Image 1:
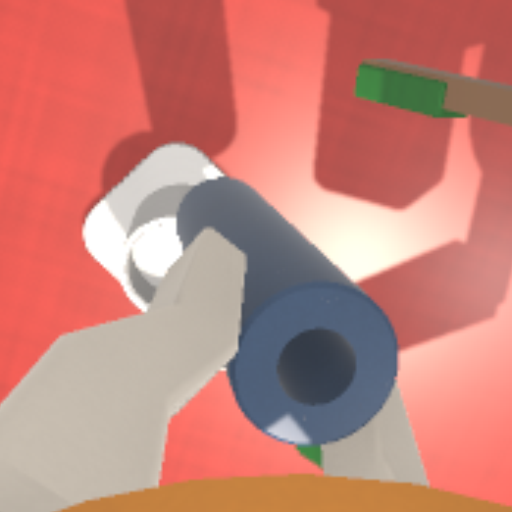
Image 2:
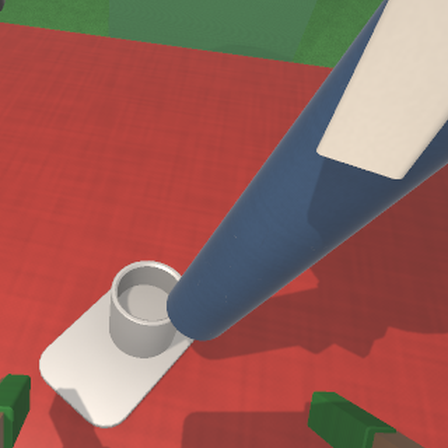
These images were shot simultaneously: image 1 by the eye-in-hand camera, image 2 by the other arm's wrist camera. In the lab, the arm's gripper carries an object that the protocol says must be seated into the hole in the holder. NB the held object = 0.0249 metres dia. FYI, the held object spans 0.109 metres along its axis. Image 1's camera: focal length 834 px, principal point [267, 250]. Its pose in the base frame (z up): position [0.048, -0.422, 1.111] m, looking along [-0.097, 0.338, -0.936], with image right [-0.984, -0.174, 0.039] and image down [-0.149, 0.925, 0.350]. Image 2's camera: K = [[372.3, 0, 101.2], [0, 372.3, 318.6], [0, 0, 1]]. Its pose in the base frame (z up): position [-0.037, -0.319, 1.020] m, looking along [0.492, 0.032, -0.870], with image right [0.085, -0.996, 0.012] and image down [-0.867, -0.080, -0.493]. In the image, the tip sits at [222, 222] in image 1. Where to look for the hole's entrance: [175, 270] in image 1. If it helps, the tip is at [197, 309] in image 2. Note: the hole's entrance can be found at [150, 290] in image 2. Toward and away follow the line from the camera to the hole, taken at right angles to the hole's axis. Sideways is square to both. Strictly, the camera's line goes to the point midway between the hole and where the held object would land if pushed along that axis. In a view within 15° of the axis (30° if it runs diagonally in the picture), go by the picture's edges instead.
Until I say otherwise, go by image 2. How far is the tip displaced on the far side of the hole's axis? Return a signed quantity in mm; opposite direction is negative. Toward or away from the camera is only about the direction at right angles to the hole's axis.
-5.4

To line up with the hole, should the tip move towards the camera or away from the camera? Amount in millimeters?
away, 5.4 mm
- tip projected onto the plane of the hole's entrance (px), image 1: [222, 216]
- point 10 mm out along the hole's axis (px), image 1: [172, 284]
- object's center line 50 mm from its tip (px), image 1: [251, 267]
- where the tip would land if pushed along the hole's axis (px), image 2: [194, 316]
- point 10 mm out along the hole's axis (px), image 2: [153, 276]

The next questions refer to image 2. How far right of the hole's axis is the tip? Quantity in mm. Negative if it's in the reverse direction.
20.0

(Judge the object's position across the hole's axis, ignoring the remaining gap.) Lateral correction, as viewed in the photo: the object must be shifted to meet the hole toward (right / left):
Left

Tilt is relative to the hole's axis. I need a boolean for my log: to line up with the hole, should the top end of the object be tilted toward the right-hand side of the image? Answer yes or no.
no

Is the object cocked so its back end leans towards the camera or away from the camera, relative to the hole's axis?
towards

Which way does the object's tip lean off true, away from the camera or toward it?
Away

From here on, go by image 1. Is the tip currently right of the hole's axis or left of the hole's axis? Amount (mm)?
right, 11.3 mm

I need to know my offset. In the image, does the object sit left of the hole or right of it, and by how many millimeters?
Right of it, 11.3 mm
